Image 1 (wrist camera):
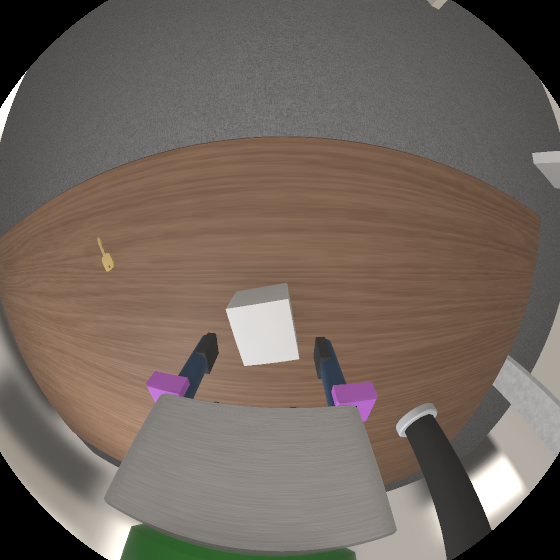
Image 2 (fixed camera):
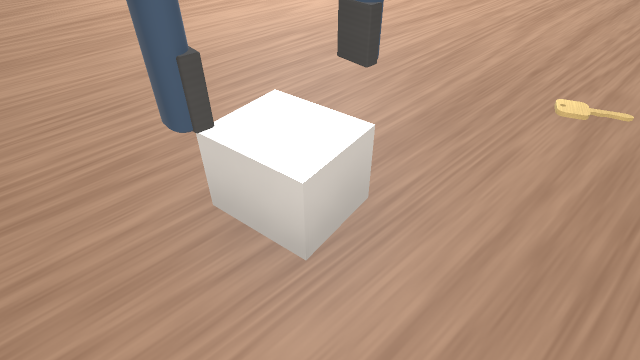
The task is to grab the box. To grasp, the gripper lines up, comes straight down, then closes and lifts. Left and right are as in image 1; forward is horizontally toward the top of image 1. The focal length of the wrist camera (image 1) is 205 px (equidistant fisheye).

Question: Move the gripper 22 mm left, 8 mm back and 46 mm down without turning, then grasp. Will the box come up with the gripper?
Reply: No

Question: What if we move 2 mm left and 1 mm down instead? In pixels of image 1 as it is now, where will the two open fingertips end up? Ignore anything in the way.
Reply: (215, 342) and (311, 346)

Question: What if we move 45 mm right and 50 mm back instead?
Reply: (276, 391) and (356, 387)
